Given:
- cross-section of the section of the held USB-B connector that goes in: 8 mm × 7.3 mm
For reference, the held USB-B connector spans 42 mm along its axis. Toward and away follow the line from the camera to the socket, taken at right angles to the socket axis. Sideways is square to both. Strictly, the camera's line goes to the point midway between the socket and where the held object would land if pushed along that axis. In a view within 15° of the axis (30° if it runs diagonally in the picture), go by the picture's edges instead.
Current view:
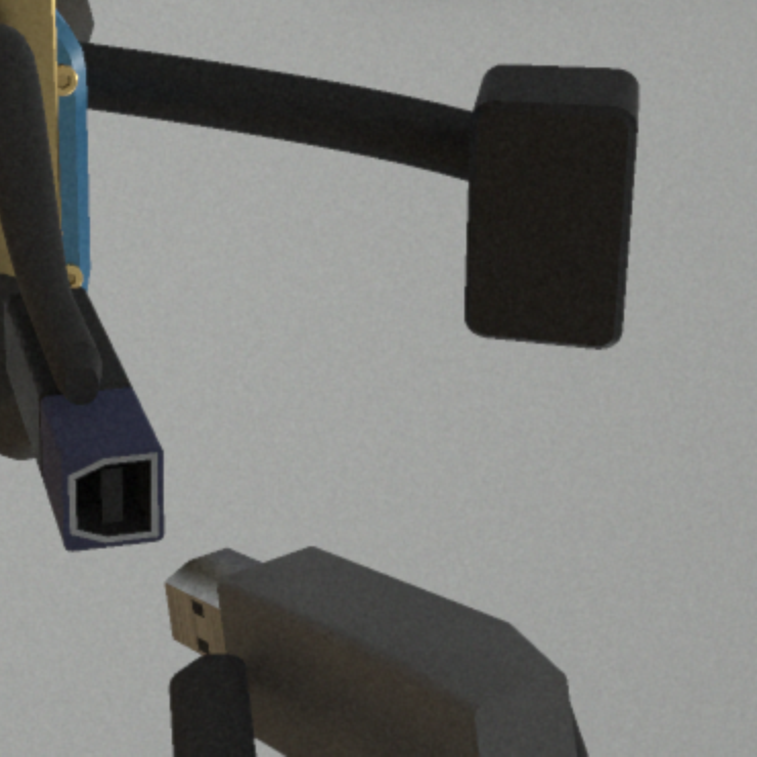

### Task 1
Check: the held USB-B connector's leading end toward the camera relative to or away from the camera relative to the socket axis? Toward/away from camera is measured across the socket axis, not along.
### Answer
Away
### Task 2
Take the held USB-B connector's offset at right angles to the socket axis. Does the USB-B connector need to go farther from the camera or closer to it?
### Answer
Closer to the camera, by 2.8 mm.
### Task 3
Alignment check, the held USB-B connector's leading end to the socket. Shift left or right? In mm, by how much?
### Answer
Left, 4.0 mm
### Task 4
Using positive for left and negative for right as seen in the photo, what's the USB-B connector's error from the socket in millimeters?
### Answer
-4.0 mm
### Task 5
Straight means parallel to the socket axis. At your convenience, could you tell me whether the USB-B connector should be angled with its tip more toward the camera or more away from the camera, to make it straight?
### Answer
Toward
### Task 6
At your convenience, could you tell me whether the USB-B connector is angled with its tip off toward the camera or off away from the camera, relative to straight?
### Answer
Away
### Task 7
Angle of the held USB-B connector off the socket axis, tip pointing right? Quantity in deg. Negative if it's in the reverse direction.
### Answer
-23
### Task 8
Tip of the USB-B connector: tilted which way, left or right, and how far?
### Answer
23° to the left
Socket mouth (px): [113, 499]
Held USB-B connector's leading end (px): [199, 598]
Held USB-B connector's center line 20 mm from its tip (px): [332, 663]
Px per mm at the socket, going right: 9.7
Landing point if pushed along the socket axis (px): [158, 506]
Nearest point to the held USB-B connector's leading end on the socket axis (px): [150, 592]
